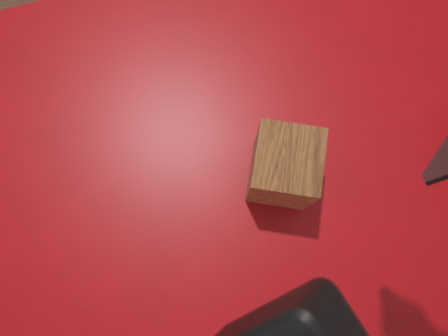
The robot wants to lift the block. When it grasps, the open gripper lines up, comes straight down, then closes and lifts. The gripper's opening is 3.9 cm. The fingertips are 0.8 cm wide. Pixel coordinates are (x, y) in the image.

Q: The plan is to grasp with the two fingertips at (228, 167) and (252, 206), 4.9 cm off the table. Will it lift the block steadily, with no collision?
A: No.
